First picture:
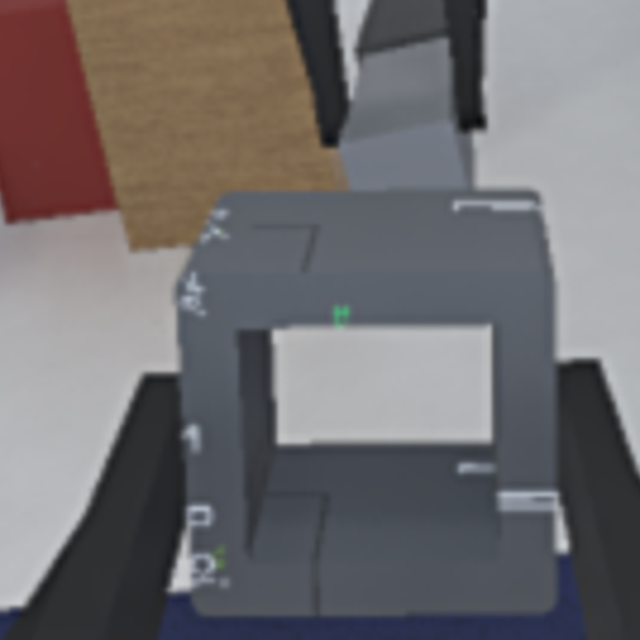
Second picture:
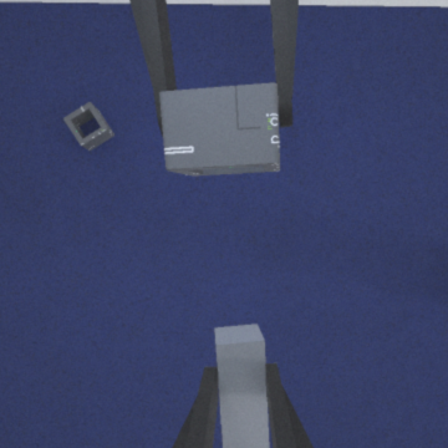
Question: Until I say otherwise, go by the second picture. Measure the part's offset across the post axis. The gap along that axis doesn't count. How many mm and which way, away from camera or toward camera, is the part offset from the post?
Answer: 3.2 mm toward the camera.
